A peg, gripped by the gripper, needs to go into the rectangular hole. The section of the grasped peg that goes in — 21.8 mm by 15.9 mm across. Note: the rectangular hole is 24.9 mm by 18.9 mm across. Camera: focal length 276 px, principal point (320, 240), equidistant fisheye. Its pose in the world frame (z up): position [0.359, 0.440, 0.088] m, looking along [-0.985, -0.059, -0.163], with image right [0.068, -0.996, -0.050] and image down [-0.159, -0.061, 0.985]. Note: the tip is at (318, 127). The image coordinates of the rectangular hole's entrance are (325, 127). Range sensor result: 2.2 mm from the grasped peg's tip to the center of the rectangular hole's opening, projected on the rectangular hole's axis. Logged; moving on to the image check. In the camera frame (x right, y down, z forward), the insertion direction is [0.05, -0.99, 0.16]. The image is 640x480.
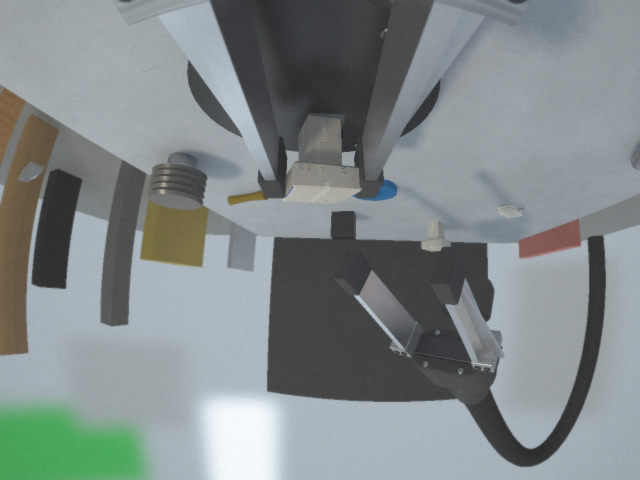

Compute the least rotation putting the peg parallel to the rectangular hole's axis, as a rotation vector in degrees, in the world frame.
[-4, 5, 0]
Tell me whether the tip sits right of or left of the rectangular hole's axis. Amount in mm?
left, 3.9 mm
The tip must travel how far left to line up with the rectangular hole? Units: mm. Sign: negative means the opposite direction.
-3.9
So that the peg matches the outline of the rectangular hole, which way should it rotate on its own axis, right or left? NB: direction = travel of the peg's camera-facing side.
left
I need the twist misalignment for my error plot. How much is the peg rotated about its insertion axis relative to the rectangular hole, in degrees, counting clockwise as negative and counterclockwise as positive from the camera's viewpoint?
-16°
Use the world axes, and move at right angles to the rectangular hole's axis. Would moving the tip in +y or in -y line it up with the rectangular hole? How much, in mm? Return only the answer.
-y, 4.0 mm
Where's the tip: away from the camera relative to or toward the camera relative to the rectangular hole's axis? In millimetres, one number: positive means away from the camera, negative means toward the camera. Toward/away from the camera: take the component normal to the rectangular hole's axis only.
-3.2
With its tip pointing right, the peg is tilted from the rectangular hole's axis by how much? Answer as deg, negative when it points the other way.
-4
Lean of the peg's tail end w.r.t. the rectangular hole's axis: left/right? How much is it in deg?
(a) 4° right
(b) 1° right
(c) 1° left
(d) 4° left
a
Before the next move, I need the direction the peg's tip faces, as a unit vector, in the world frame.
[0.09, 0.07, -0.99]
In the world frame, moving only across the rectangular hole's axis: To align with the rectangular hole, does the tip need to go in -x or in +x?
-x
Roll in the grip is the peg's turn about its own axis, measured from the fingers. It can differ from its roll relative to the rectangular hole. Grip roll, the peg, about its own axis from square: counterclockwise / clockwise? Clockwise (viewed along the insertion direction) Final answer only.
clockwise
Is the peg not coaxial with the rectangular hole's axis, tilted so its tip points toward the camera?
yes
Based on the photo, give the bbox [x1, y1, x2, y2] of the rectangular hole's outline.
[306, 113, 345, 139]
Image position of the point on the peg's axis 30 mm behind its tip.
(318, 182)
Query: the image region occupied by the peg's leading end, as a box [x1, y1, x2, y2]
[298, 115, 340, 137]
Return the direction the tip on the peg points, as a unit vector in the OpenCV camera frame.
[-0.01, -1.00, 0.06]
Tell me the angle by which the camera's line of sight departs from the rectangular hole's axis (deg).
57°
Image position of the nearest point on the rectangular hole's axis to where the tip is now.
(325, 130)
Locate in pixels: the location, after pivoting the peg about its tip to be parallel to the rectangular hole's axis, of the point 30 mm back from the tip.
(315, 180)
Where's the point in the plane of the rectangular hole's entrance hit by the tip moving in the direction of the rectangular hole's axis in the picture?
(318, 123)
